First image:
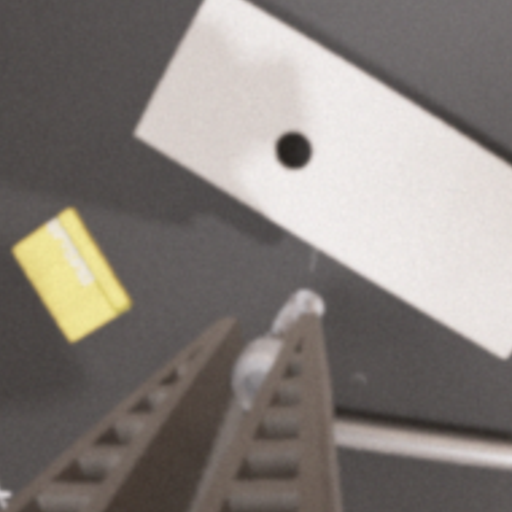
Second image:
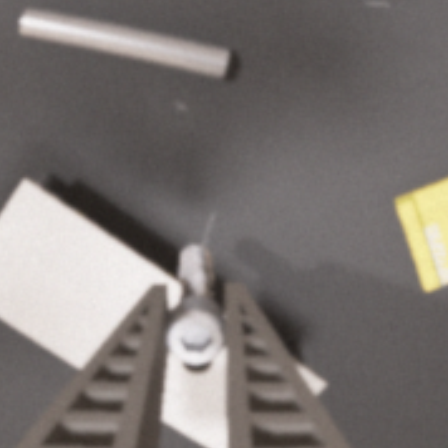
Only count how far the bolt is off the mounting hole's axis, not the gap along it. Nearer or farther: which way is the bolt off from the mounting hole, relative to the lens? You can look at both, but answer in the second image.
Nearer
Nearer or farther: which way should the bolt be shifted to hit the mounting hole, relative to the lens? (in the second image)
Farther
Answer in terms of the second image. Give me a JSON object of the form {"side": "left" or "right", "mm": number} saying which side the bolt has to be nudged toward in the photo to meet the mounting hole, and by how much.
{"side": "right", "mm": 1.8}
